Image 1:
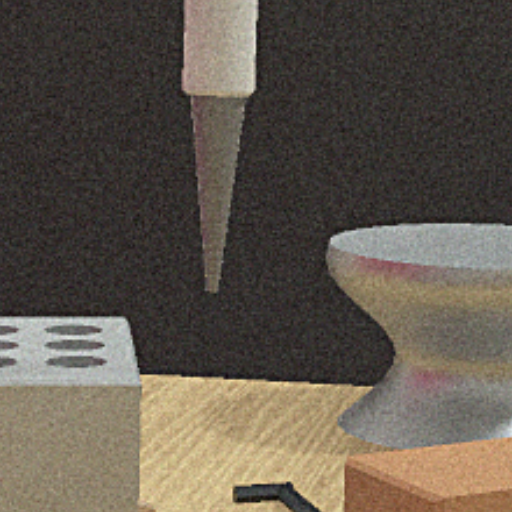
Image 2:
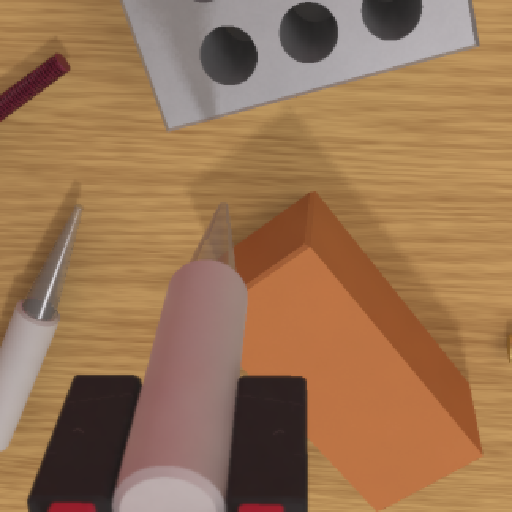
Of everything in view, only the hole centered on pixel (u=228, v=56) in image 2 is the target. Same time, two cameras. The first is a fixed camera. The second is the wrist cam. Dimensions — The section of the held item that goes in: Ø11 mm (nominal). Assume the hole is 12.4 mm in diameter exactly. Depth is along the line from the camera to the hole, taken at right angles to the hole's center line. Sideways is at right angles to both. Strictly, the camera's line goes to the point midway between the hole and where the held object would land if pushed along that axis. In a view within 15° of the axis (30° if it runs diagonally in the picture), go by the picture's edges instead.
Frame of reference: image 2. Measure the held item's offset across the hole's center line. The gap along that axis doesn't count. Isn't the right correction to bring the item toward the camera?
Yes

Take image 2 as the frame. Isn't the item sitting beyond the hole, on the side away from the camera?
Yes

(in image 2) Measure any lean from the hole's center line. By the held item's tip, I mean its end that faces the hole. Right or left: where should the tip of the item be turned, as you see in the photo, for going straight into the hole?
right

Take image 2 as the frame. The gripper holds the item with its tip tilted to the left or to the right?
The tip is tilted to the left.

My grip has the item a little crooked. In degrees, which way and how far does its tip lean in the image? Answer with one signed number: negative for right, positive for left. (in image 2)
3°

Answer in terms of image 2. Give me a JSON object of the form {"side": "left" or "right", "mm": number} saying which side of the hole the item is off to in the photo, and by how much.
{"side": "right", "mm": 9.7}
